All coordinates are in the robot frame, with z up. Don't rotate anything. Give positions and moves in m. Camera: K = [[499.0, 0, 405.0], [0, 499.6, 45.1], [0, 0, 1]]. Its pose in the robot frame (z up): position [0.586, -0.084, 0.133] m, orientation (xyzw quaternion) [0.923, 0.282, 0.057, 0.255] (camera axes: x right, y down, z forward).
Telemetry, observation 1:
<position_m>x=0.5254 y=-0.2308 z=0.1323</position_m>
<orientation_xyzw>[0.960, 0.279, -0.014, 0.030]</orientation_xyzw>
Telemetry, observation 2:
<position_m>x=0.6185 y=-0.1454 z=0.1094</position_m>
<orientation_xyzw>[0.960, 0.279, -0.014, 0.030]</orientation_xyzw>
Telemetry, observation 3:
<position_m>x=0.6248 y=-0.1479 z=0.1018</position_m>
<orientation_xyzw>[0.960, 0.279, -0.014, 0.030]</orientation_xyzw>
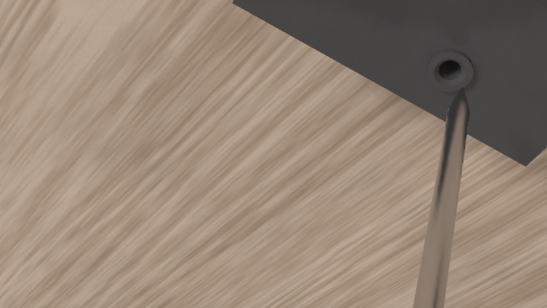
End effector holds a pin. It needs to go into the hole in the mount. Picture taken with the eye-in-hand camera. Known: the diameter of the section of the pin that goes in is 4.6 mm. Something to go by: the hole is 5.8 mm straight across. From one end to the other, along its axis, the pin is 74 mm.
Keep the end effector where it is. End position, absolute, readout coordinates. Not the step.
x=0.6248 y=-0.1479 z=0.1018
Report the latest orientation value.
[0.960, 0.279, -0.014, 0.030]
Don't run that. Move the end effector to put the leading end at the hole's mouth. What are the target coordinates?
x=0.6255 y=-0.1526 z=0.0891
